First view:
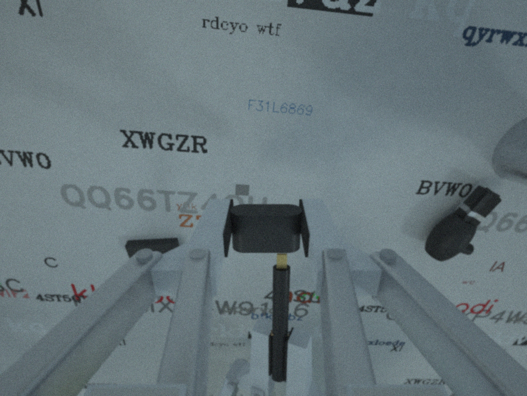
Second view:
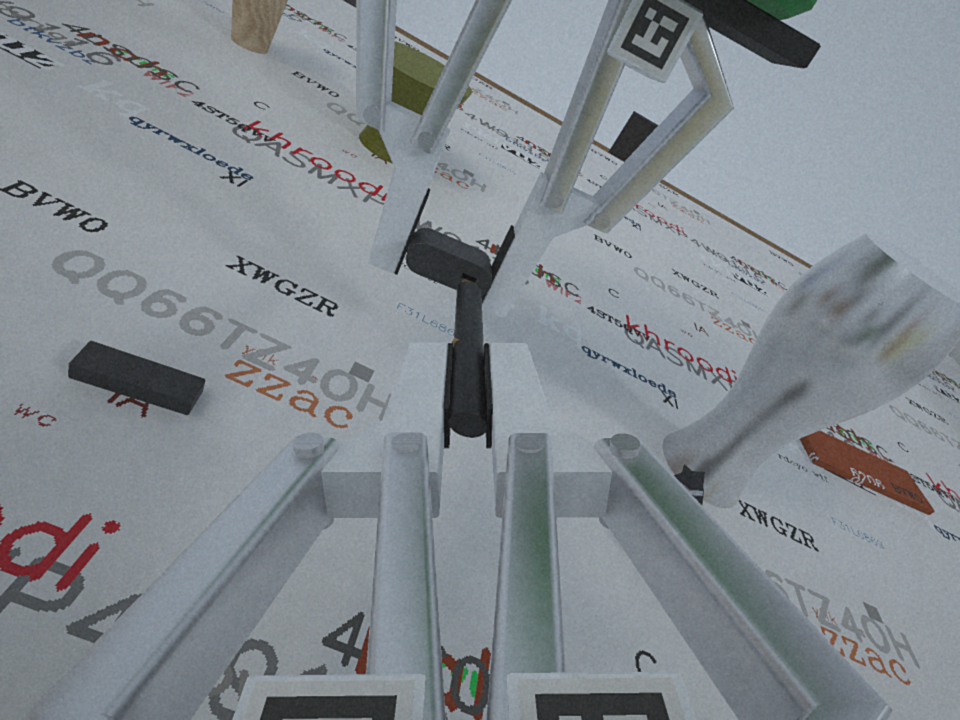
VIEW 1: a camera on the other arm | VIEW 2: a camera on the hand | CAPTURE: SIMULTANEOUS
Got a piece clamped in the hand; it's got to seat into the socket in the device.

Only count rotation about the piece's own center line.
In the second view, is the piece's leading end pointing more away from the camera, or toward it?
Away
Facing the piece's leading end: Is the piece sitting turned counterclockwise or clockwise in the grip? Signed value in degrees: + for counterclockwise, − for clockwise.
23.0
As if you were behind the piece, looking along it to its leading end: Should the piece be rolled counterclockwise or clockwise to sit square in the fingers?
Counterclockwise
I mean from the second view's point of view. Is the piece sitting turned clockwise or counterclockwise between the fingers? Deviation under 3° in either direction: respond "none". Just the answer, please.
Clockwise
